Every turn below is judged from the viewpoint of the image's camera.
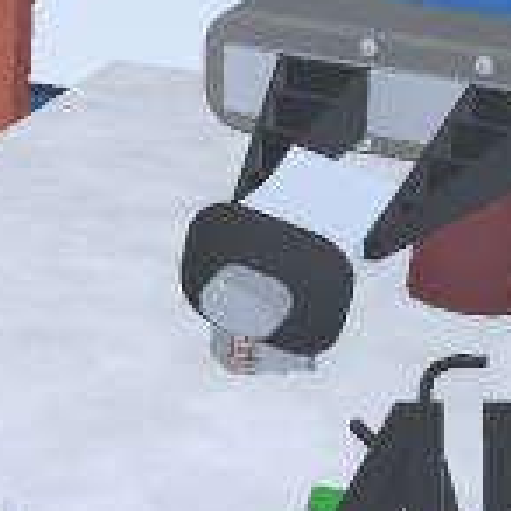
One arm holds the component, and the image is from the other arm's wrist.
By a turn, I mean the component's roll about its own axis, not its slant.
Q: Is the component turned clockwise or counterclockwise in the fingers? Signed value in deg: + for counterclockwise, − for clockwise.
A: -11
